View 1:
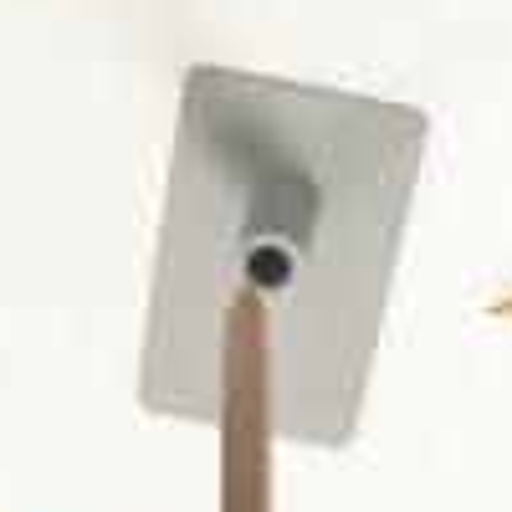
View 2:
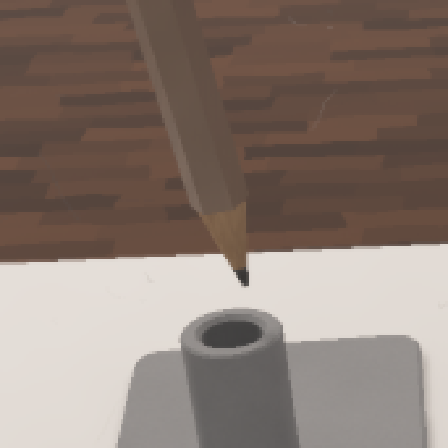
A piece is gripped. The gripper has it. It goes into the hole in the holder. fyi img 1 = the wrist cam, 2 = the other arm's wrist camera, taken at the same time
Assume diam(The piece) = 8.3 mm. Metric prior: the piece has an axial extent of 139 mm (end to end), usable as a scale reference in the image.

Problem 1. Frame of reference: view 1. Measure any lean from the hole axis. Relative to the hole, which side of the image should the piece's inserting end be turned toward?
Right

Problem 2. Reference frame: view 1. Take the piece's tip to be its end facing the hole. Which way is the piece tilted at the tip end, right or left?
Left
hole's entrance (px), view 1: (267, 267)
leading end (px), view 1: (247, 282)
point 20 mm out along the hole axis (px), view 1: (254, 313)
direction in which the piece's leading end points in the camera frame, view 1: [-0.12, -0.57, 0.81]
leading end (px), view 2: (245, 285)
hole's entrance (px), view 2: (231, 330)
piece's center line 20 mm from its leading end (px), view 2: (206, 156)
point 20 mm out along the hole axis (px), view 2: (210, 202)
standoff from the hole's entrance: 0.0067 m
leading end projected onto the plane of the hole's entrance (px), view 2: (252, 327)
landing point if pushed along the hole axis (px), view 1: (252, 267)

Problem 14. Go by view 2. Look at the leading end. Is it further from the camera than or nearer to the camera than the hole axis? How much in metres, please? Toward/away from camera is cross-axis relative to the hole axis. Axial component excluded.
0.0003 m further
